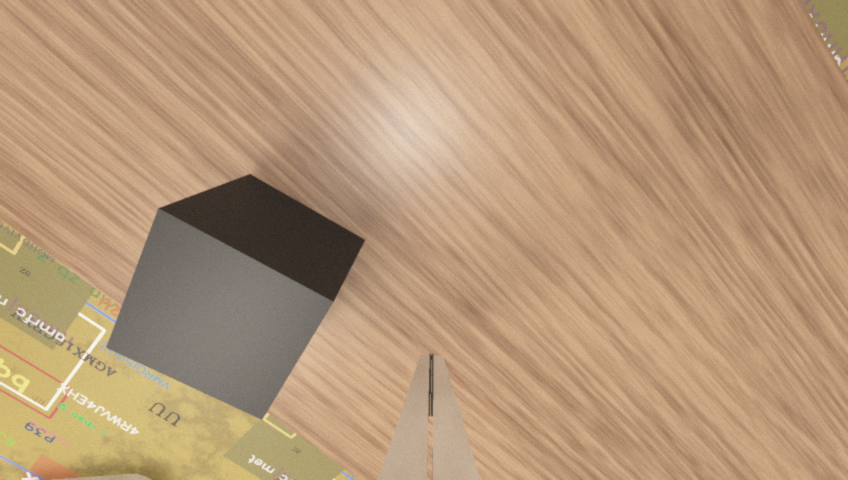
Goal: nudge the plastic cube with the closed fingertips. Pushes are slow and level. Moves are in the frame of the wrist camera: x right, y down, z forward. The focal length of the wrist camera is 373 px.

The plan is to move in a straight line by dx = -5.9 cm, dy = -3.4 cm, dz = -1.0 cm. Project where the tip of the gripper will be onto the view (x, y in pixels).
(291, 289)

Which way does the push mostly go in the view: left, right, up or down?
left

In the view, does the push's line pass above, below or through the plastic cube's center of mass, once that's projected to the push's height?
Through it

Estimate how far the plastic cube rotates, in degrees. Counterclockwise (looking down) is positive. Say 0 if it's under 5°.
0

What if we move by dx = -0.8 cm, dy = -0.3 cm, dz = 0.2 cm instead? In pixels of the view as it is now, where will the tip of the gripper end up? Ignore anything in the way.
(413, 353)

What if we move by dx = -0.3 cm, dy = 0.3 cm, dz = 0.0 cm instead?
(425, 367)
